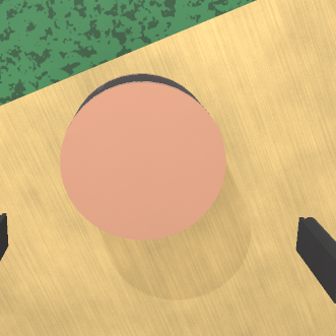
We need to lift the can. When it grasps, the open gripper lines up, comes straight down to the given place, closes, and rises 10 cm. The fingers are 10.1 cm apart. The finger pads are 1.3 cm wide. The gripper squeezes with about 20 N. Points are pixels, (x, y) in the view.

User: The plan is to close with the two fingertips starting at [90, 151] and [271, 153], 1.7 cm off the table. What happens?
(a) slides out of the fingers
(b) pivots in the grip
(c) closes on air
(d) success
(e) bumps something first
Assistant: e
